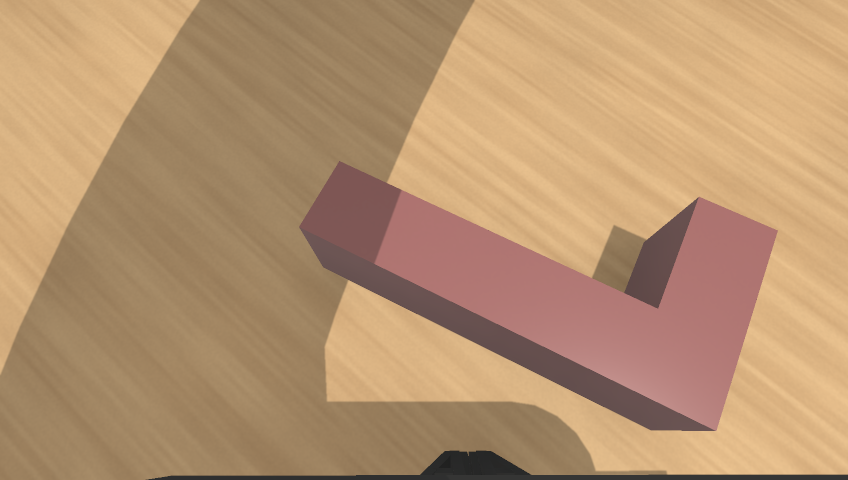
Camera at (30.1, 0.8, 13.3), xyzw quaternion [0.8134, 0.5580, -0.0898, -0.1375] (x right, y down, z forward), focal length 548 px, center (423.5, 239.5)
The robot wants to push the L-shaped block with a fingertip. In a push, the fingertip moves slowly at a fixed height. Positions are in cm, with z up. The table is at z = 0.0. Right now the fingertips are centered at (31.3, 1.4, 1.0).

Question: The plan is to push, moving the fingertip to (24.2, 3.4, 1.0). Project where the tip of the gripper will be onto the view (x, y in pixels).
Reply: (431, 156)

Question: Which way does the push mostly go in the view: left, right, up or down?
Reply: up

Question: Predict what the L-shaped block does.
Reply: It slides, and turns clockwise by about 40° (seen from above).
